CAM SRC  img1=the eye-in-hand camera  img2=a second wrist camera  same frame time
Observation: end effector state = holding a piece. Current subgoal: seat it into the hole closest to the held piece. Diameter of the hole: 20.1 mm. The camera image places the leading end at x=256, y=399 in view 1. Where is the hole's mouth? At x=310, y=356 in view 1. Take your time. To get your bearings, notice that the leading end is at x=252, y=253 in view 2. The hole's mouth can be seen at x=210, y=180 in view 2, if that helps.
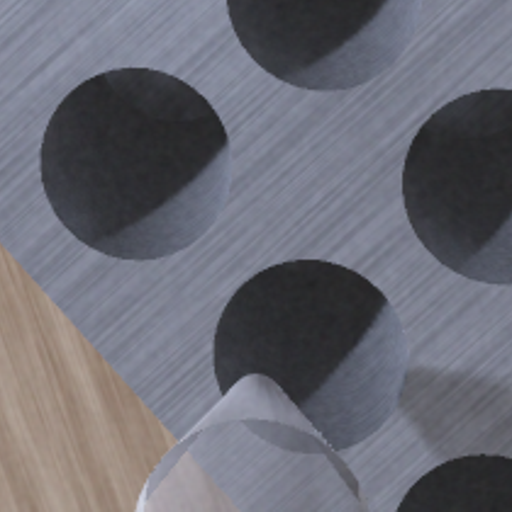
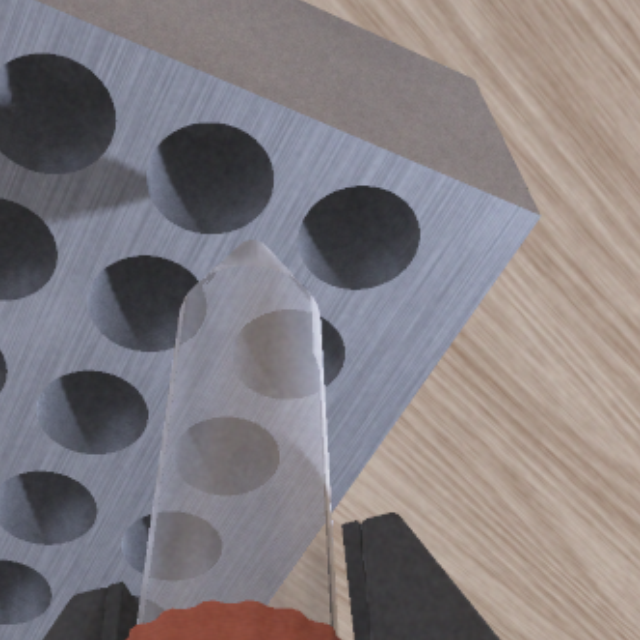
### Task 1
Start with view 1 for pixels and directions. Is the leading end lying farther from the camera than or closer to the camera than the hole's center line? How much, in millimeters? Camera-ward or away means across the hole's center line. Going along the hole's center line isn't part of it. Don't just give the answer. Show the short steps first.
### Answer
View 1: leading end at x=256, y=399, hole at x=310, y=356
View 2: leading end at x=252, y=253, hole at x=210, y=180
Let g be the gap along the axis, d the offset away from view 1's camera, and s the offset to the right in view 1
s ≈ -5.0 mm
In view 1 it looks 3.5 mm out along the axis: 0.52 g + 0.86 d + 0.03 s = 3.5
In view 2 it looks 10.3 mm out along the axis: 0.49 g - 0.8 d + 0.35 s = 10.3
Solving: g = 15.9 mm, d = -5.3 mm
=> Closer, 5.3 mm
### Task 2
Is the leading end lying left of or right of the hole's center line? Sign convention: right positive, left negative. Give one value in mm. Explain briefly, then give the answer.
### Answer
Leading end at x=256, y=399, hole at x=310, y=356
Gap along the axis ≈ 15.9 mm
Pushed straight in, it lands at x=264, y=301
Its miss has a component of 48.3 px left
Scale that way ≈ 9.76 px/mm
Offset = 48.3 / 9.76 = 4.9 mm
=> -4.9
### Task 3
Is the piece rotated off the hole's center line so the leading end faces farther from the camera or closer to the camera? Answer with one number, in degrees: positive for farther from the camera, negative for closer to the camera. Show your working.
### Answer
Leading end at x=256, y=399
10 mm back along its center line: x=254, y=476
If it were straight, that would be at x=250, y=476
The difference has a component of 0.4 px farther from the camera
At about 12.03 px/mm, that's 0.4 / 12.03 = 0.0 mm
Its tail end leans asin(0.0 / 10) = 0° that way
=> 0
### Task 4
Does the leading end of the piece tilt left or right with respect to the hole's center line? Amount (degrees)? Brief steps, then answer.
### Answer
Leading end at x=256, y=399
10 mm back along its center line: x=254, y=476
If it were straight, that would be at x=250, y=476
The difference has a component of 4.1 px right
At about 12.1 px/mm, that's 4.1 / 12.1 = 0.3 mm
Its tail end leans asin(0.3 / 10) = 2° that way, so its leading end points left
=> Left, 2°
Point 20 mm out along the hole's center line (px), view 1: x=308, y=494
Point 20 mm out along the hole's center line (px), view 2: x=206, y=249
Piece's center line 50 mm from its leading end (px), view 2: x=241, y=521
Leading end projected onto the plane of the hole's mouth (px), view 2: x=251, y=198
